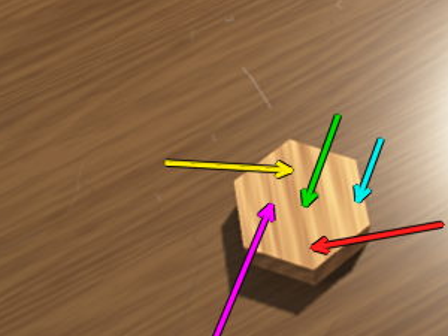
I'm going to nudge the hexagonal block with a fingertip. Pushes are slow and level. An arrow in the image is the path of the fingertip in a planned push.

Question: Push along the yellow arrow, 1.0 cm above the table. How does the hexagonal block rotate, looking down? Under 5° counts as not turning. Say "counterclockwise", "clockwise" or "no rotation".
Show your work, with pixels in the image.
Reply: The push goes from [166, 162] to [289, 170].
In the image, it goes mostly right.
The center of mass is at [302, 212].
The push's line passes above the center of mass.
Pushing right, above the center of mass, turns it clockwise.
Answer: clockwise
